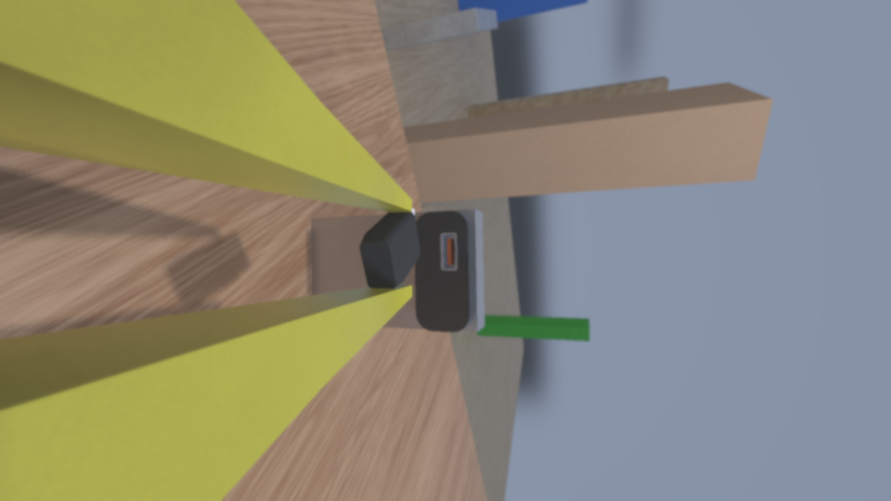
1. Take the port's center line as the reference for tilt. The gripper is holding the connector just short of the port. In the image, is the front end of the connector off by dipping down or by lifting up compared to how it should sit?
up
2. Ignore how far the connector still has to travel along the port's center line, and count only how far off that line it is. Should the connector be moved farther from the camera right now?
No
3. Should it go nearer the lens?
Yes
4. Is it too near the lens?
No
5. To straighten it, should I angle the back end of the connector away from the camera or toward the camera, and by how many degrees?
Away from the camera, 7 degrees
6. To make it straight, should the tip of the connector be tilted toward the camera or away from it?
The tip should be tilted 7° toward the camera.
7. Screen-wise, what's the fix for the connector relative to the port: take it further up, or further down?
Take it further down on the screen.
